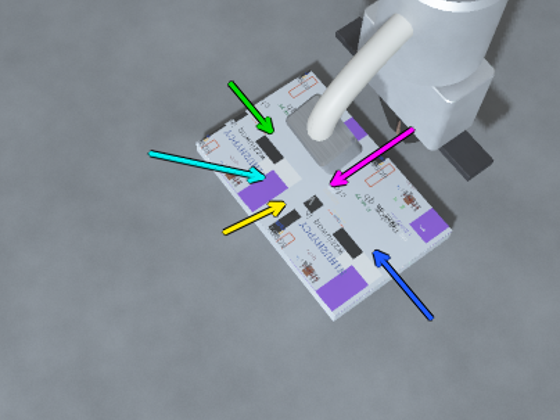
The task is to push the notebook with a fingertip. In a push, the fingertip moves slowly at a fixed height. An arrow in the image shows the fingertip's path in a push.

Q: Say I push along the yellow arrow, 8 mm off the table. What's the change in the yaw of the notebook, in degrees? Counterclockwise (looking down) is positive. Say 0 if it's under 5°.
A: 0
